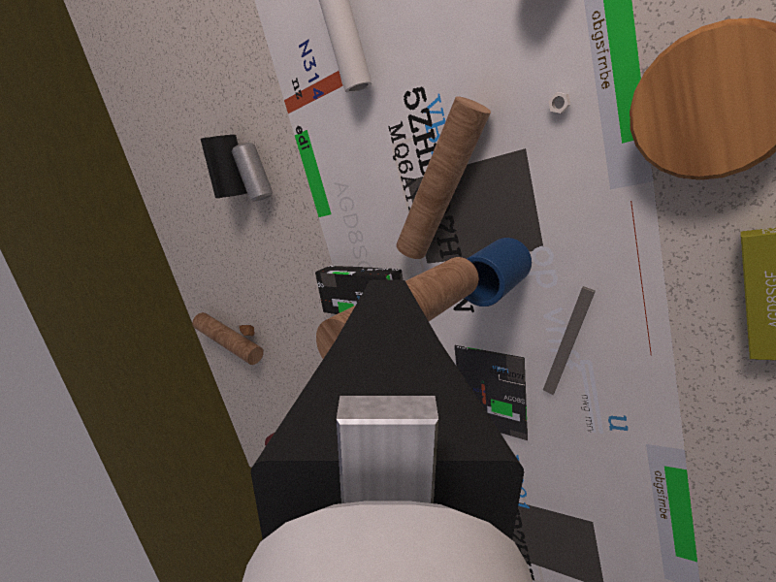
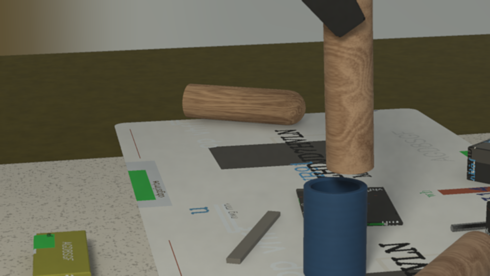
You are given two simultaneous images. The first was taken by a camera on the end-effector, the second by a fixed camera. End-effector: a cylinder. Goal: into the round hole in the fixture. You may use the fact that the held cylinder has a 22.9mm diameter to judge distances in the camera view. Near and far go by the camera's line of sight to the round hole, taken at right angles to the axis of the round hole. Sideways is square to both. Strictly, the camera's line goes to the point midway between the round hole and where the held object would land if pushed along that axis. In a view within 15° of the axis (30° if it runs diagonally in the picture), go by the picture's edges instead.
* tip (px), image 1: (459, 276)
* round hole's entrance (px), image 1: (479, 282)
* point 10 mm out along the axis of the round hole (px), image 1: (471, 287)
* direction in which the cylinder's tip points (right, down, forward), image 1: [0.57, -0.28, 0.77]
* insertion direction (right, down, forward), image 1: [0.59, -0.33, 0.74]
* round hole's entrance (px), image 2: (335, 185)
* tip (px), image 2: (350, 166)
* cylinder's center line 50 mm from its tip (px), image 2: (348, 64)
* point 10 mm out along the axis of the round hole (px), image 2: (335, 165)
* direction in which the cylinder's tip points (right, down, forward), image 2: [0.04, 0.95, 0.30]
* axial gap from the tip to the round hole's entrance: 11.1 mm
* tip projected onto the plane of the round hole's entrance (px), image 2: (349, 188)
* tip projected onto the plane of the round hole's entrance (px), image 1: (468, 270)
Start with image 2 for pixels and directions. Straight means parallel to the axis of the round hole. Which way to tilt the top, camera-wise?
Away from the camera.
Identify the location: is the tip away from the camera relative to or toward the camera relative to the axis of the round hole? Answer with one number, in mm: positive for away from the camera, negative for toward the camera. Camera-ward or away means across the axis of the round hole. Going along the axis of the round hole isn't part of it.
-5.8
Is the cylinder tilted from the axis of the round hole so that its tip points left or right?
right
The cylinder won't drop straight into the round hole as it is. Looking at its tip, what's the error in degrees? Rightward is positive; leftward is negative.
+1.5°
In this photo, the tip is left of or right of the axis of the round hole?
right
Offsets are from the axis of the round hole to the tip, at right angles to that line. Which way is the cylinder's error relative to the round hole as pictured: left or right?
Right
